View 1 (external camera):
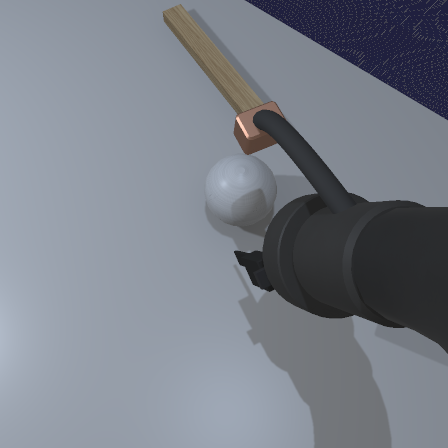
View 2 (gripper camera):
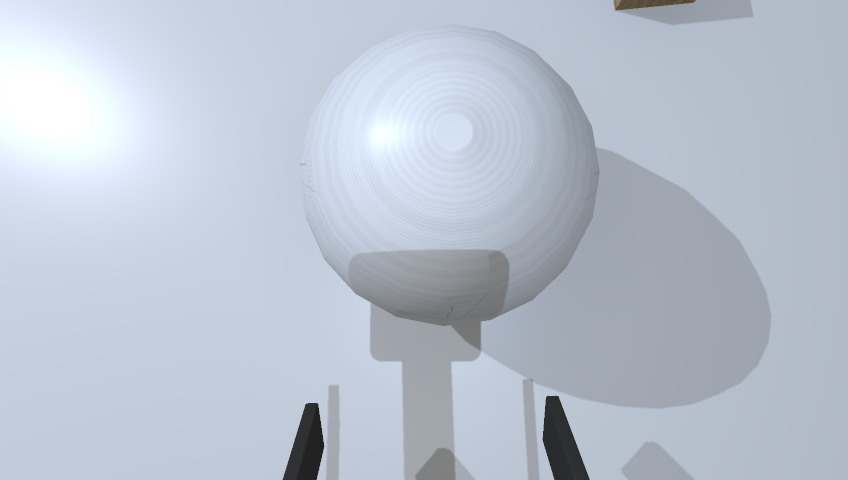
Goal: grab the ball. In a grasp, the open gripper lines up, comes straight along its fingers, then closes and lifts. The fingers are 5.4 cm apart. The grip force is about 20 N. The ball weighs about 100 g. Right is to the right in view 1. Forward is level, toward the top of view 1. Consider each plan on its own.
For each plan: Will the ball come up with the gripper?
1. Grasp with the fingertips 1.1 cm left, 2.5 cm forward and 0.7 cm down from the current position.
No.
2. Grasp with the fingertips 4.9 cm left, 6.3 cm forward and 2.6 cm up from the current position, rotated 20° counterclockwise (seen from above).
No.
